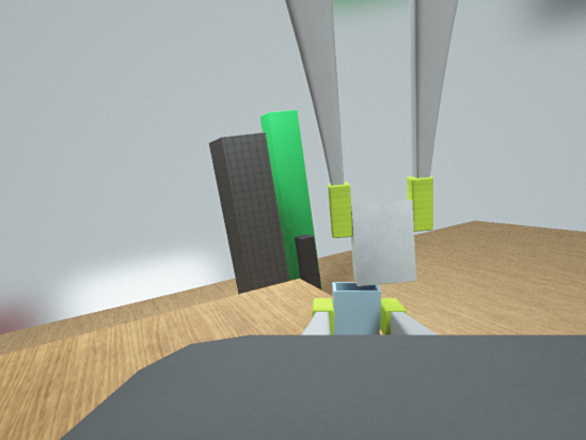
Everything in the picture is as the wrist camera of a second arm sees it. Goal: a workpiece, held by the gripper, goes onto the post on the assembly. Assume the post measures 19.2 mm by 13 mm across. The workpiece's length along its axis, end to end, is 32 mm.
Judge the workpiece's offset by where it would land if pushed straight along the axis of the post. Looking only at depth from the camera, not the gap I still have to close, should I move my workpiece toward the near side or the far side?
Toward the near side.
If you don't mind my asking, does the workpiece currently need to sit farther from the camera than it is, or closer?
closer
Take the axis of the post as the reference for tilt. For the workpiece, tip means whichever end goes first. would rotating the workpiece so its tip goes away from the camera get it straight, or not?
yes
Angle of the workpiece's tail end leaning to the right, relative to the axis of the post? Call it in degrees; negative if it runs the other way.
-6
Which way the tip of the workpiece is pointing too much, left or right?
It points too much to the right.
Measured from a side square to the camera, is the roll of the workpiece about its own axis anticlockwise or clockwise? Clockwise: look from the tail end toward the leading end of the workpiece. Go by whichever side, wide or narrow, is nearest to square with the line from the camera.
Anticlockwise
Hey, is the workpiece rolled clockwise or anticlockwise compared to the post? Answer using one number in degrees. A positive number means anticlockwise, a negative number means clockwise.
0
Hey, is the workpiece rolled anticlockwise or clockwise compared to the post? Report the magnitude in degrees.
0°
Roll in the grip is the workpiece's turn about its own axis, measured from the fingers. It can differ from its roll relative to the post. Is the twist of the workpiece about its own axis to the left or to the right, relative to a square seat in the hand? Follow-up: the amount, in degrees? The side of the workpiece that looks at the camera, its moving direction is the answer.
0°
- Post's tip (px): [356, 286]
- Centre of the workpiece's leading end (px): [383, 280]
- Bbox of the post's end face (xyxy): [332, 282, 381, 291]
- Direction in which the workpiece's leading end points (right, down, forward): [0.08, 0.99, 0.14]
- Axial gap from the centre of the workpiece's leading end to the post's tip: 2.3 mm
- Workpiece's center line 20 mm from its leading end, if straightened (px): [385, 233]
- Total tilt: 10°
